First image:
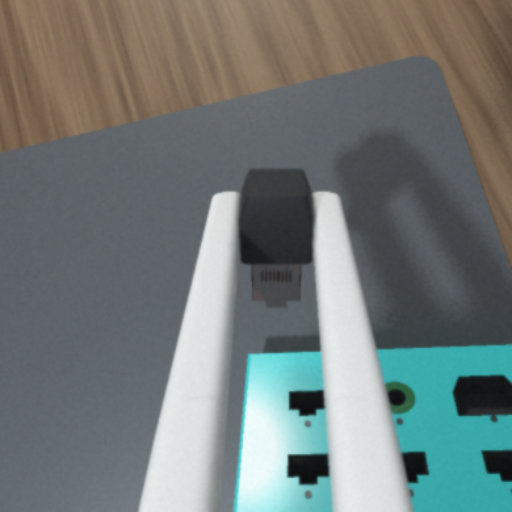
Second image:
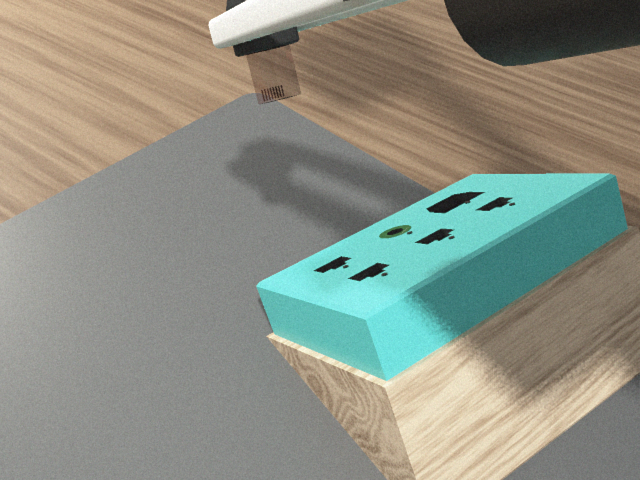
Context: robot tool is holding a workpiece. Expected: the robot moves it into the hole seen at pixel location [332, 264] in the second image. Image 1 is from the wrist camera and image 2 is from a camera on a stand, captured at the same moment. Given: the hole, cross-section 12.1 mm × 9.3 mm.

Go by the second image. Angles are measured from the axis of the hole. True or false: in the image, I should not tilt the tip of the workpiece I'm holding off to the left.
True
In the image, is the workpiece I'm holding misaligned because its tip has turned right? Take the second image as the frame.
No
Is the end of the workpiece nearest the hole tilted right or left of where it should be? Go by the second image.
left
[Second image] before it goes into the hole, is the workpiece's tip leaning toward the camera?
yes
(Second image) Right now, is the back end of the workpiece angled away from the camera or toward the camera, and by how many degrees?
Away from the camera, 2 degrees
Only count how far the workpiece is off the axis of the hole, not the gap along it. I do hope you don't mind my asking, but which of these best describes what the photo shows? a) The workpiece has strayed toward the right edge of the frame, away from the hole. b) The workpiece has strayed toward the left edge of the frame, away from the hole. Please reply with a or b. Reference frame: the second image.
a
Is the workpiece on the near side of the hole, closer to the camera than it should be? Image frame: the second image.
Yes
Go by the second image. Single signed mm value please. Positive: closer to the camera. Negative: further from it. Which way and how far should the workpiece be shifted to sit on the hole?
-10.9
